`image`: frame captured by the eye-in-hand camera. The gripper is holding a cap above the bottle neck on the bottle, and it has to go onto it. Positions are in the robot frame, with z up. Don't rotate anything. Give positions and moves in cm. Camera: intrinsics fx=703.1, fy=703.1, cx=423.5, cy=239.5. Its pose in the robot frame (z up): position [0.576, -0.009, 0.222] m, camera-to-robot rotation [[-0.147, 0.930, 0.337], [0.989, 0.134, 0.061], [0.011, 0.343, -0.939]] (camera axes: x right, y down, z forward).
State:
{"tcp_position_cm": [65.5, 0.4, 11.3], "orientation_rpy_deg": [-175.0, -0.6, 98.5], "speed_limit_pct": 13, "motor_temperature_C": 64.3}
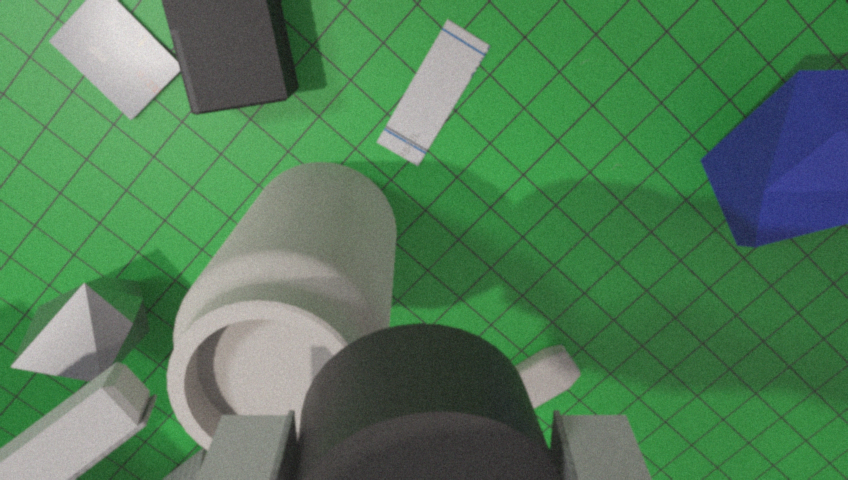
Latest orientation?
[-175.0, -0.6, 98.5]
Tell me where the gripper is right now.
[65.5, 0.4, 11.3]
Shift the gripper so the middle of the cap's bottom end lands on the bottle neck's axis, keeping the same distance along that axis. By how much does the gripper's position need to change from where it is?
[0.0, -3.1, 0.0]
